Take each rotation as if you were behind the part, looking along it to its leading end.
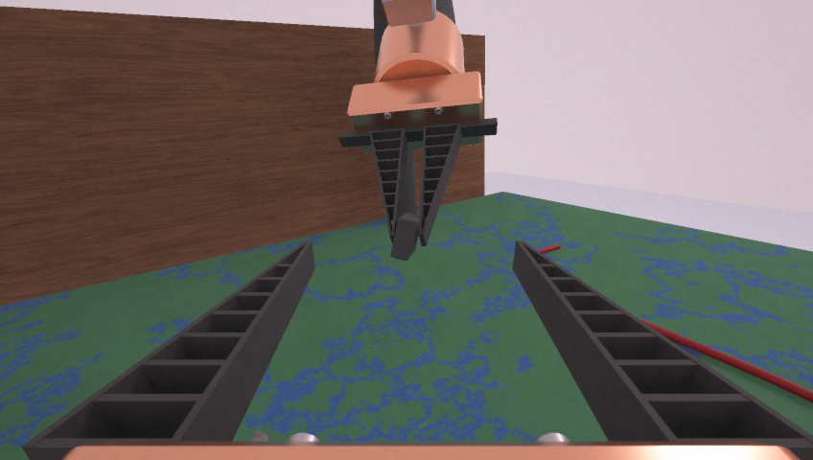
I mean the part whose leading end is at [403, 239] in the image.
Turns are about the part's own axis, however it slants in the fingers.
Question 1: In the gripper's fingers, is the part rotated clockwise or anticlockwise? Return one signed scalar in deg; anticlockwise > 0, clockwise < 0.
16
